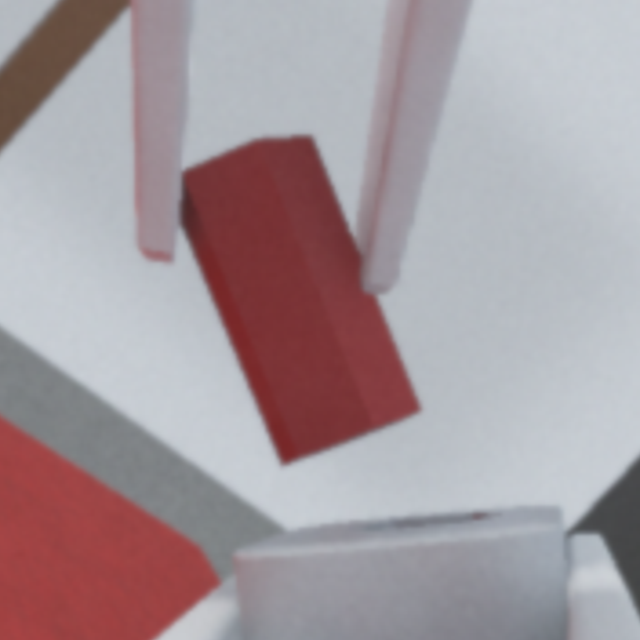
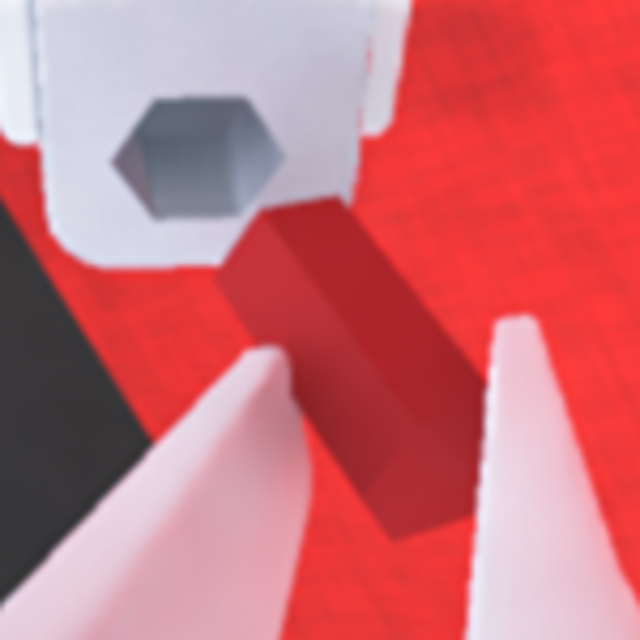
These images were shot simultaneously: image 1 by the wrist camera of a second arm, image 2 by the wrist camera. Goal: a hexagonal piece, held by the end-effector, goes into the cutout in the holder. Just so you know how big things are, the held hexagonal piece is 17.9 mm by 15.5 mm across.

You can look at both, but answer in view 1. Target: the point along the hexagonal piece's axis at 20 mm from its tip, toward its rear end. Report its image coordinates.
(284, 273)
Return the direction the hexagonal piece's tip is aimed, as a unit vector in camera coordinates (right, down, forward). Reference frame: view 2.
[-0.53, -0.65, 0.55]
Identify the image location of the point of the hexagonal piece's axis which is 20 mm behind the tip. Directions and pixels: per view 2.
(381, 385)
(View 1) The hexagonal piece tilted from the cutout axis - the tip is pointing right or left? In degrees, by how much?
16 degrees right
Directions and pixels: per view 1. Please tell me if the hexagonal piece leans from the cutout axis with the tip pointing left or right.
right
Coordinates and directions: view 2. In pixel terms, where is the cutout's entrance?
(199, 160)
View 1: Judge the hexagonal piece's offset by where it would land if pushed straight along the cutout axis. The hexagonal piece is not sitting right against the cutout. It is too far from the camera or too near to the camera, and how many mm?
Too far from the camera, by 7.0 mm.
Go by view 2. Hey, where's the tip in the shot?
(290, 261)
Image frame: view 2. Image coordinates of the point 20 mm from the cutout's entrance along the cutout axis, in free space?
(226, 288)
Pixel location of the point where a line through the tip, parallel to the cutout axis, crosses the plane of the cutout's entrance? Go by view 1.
(360, 523)
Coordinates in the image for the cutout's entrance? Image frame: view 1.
(425, 521)
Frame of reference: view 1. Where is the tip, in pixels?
(351, 439)
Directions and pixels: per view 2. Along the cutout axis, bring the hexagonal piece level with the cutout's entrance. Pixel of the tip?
(276, 202)
